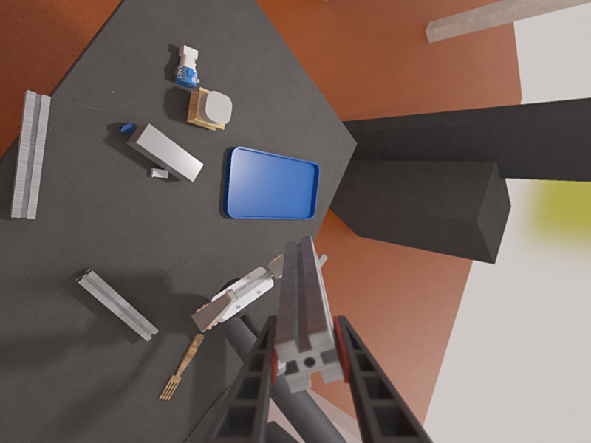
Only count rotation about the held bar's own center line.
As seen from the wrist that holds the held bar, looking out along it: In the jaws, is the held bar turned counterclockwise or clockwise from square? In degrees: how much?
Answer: 17.7° counterclockwise
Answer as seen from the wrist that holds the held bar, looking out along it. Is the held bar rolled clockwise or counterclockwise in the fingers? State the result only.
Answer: Counterclockwise
